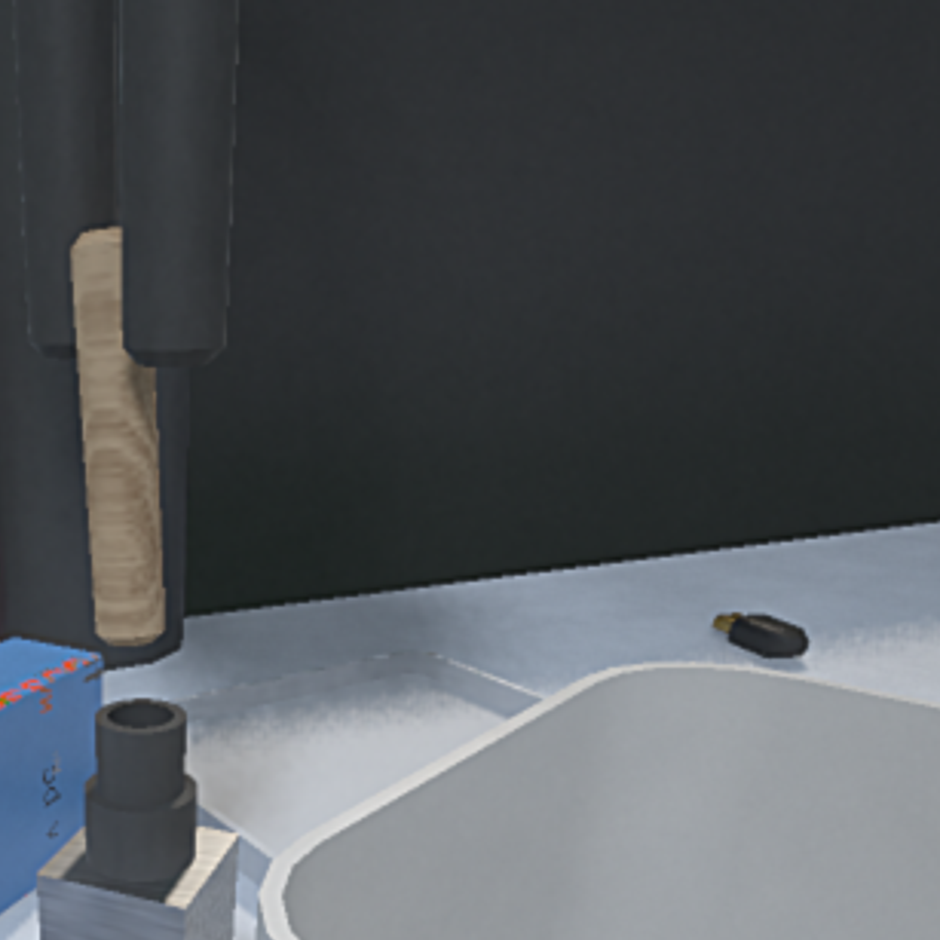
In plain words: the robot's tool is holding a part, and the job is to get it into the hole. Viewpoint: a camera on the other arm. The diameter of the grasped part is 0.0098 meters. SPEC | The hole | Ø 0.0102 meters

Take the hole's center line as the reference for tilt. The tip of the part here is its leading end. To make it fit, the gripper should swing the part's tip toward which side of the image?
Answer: Left
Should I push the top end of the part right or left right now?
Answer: Right
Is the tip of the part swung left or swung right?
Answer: It's swung right.
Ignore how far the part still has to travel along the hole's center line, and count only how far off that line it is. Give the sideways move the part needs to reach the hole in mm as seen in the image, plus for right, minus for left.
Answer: +1.4 mm
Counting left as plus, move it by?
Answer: -1.4 mm
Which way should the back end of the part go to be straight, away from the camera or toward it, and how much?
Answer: Toward the camera, 4 degrees.
